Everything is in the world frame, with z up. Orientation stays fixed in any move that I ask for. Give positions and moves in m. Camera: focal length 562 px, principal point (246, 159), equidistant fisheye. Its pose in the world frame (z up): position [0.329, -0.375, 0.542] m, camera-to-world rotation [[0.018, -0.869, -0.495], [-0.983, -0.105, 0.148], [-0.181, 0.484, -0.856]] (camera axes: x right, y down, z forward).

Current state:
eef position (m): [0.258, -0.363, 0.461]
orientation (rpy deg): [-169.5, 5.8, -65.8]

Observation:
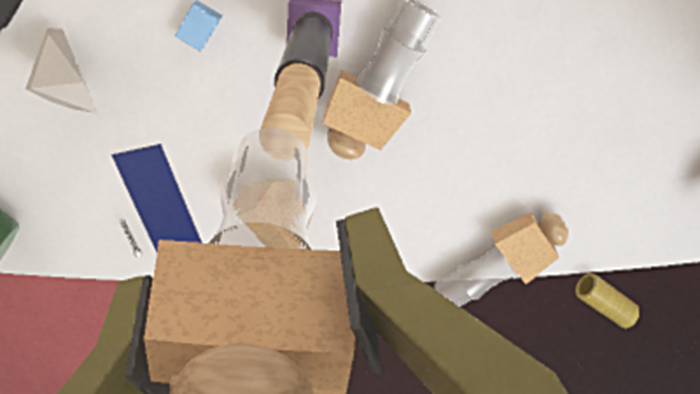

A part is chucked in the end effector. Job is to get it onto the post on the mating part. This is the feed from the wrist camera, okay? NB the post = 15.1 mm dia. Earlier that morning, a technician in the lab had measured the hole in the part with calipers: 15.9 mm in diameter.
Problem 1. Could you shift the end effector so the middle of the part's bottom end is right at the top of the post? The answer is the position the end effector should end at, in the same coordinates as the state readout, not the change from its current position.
[0.259, -0.365, 0.448]

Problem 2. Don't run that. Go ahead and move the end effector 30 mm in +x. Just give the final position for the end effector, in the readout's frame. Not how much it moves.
[0.288, -0.363, 0.461]
